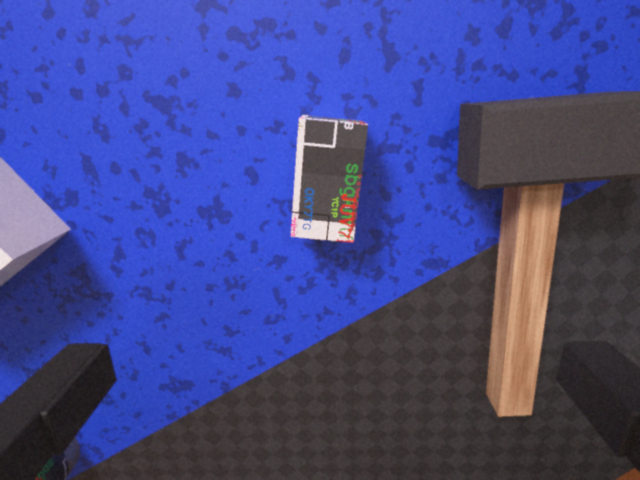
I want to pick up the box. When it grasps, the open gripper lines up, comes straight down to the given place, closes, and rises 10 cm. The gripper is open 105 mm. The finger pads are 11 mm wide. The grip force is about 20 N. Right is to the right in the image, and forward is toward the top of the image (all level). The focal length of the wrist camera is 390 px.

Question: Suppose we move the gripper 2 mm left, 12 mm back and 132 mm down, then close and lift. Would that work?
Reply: Yes
